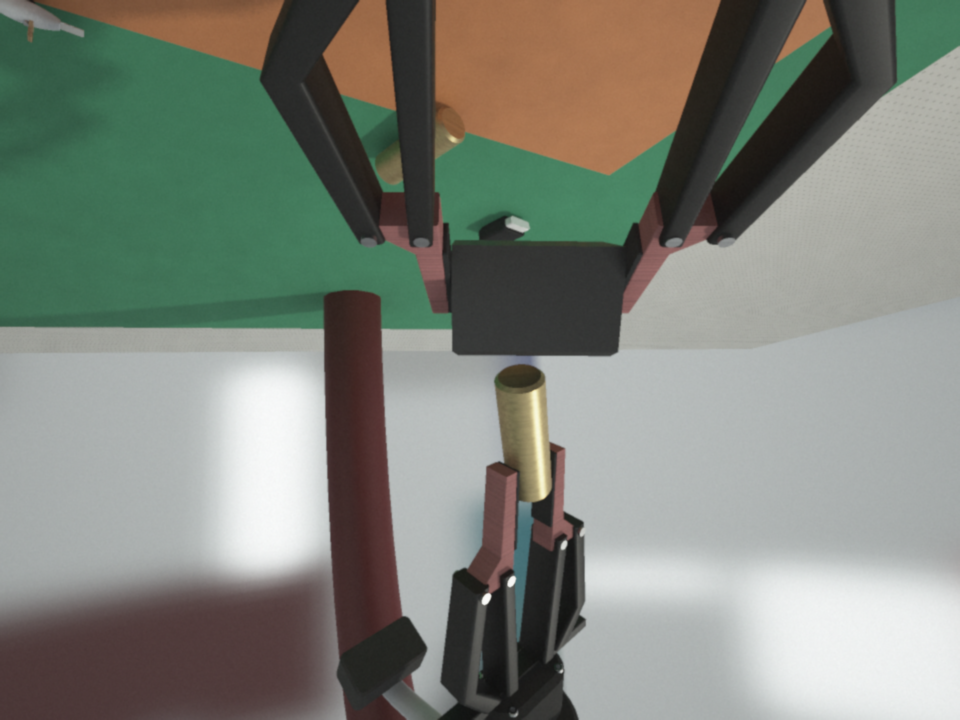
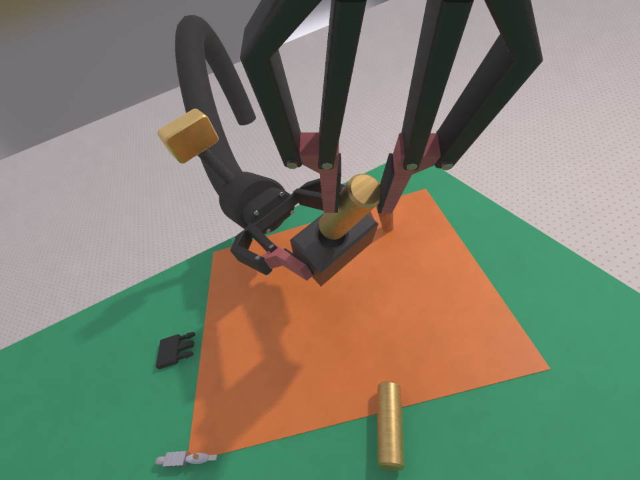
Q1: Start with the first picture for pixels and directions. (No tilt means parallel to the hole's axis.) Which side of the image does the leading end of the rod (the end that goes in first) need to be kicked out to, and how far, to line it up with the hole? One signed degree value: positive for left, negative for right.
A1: -6°

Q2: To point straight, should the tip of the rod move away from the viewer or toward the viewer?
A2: away
